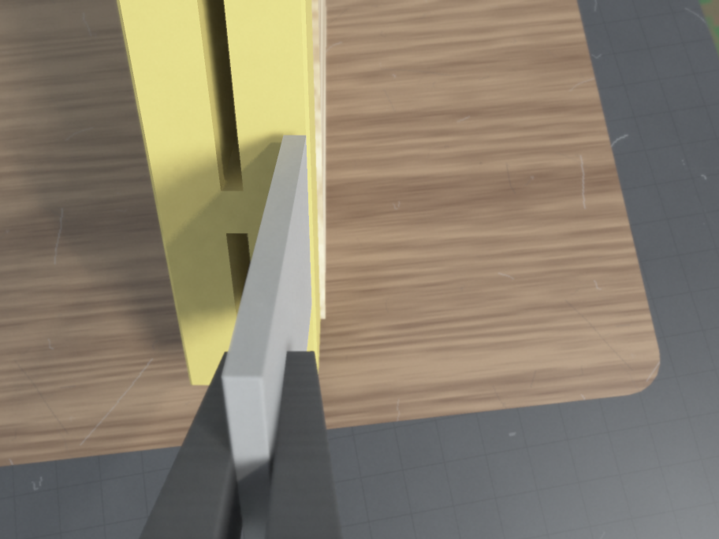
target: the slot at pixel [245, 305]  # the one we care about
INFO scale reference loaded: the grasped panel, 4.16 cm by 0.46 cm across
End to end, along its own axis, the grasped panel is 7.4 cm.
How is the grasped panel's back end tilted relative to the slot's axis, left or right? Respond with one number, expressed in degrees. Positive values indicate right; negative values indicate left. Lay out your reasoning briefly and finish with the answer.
Tip at [298, 225]
50 mm back along its center line: [274, 376]
If it were straight, that would be at [284, 387]
The difference has a component of 11.4 px left
At about 6.25 px/mm, that's 11.4 / 6.25 = 1.8 mm
Its back end leans asin(1.8 / 50) = 2° that way, so its tip points right
=> -2

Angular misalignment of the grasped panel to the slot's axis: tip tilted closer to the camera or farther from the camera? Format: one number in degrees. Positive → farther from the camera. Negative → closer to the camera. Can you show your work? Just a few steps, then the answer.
If it were straight, the grasped panel would be seen about 31° from end-on
It's seen about 29° from end-on
Its back end leans 31 - 29 = 2° closer to the camera, so its tip points farther from the camera
=> 2

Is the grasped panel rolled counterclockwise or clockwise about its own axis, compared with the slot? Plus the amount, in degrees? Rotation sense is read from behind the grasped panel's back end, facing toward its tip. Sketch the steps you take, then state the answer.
Across its tip, its midline runs from [288, 225] to [309, 225]
Matched to the slot, that would run from [288, 225] to [309, 225]
So it's rolled about 0°
=> 0 degrees

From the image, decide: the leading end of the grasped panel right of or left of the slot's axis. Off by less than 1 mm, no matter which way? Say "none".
right

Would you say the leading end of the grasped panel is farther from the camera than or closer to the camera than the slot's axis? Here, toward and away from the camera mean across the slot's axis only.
closer

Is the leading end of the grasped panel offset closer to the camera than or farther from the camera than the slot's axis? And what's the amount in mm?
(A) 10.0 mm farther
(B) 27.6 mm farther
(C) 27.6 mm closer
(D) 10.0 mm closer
C
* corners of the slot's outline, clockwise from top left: [226, 233], [247, 233], [261, 367], [242, 368]
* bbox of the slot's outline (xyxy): [226, 233, 261, 368]
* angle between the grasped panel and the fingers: 2 degrees
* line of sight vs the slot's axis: 39 degrees
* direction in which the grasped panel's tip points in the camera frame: [0.02, -0.57, 0.82]
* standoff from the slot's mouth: 4.2 mm
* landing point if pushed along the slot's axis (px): [299, 216]
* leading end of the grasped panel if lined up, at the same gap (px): [243, 316]
